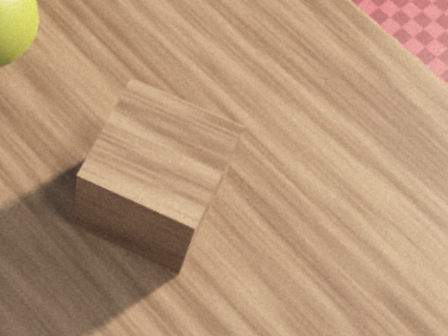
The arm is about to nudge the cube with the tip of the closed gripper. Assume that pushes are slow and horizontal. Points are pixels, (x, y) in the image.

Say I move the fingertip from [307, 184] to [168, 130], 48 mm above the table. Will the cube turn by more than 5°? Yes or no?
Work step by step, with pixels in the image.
In the image, it goes mostly left.
The center of mass is at [155, 178]. Projected to the push's height, it's at [160, 156].
The push's line passes above the center of mass.
Pushing left, above the center of mass, turns it counterclockwise.
Answer: Yes
